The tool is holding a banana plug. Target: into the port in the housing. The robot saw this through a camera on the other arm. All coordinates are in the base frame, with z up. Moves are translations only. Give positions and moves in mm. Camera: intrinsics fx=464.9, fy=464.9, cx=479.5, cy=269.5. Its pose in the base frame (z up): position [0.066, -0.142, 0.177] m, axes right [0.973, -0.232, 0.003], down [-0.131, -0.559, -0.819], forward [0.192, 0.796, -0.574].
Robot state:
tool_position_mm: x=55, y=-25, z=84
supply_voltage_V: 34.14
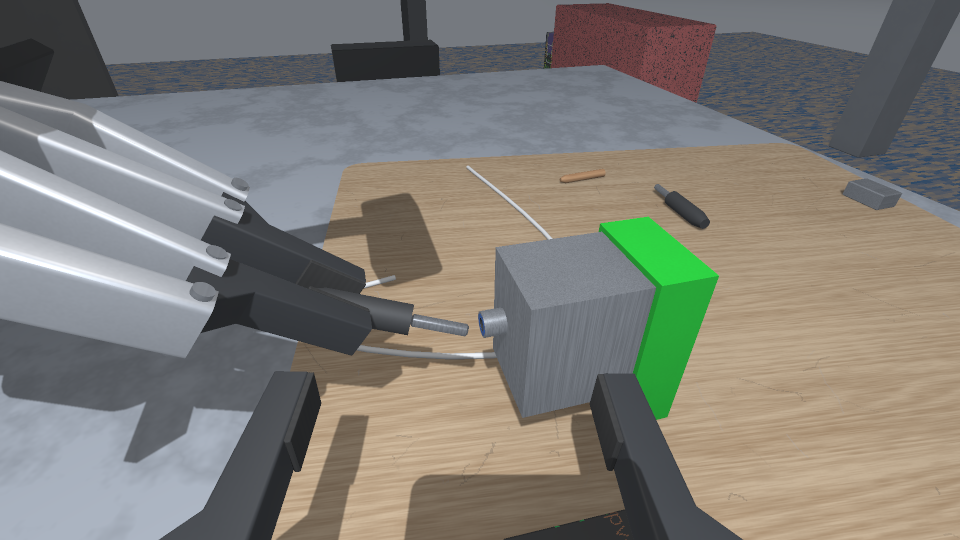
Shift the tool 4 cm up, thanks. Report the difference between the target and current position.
x=0, y=0, z=40
